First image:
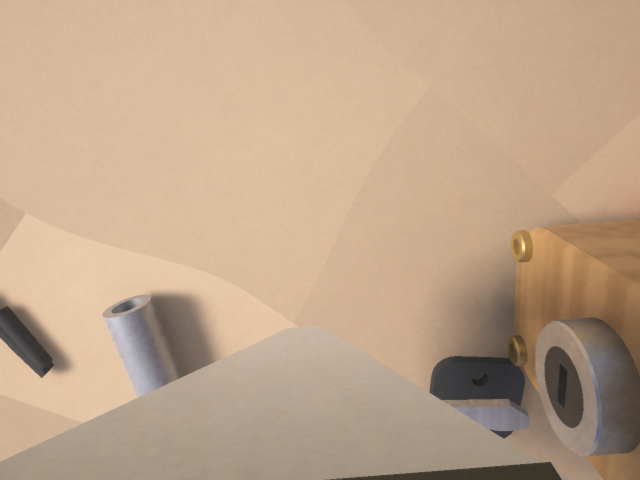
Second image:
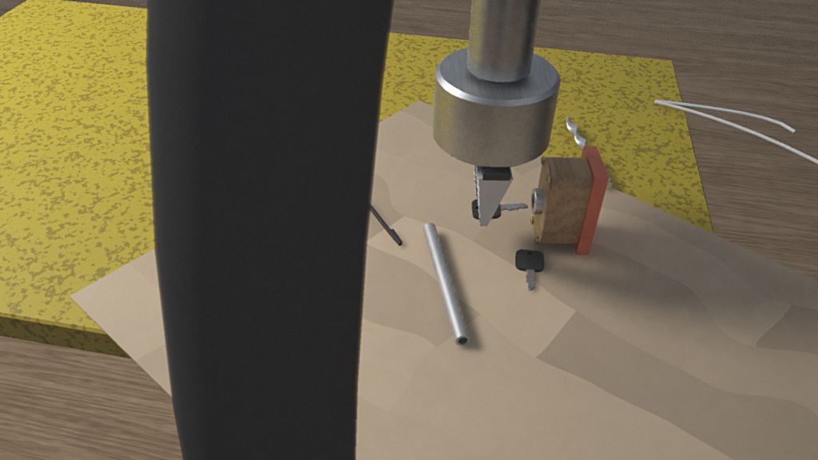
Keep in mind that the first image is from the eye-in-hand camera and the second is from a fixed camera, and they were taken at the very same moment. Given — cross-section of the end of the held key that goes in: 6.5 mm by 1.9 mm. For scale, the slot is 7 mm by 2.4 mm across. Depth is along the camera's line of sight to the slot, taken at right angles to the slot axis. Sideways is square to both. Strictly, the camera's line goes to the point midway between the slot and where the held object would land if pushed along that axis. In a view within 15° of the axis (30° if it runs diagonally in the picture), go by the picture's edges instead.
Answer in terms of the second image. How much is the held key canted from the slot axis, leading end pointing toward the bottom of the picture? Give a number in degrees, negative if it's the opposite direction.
-4

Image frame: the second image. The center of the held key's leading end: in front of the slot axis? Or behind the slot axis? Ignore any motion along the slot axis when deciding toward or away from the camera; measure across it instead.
In front

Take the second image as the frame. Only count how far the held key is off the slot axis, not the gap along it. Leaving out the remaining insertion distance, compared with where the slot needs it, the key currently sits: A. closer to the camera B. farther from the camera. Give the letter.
A

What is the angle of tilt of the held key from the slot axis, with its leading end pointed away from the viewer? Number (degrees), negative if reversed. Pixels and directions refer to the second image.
-3

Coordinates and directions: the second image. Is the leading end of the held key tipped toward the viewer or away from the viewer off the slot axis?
Toward
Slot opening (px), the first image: [562, 386]
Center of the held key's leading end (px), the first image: [527, 419]
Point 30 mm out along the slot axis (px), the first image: [374, 401]
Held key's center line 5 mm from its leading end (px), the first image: [496, 419]
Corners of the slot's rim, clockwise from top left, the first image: [560, 362], [567, 371], [564, 409], [557, 400]
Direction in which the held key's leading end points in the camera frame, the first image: [0.99, -0.05, -0.09]
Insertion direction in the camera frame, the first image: [1.00, -0.08, -0.01]
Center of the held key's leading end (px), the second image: [527, 206]
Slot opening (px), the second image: [533, 201]
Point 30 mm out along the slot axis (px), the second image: [495, 200]
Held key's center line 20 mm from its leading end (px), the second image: [502, 207]
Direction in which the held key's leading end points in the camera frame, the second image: [1.00, -0.05, -0.05]
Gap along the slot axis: 5.0 mm
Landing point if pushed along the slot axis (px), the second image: [534, 206]
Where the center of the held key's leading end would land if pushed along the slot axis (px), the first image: [558, 416]
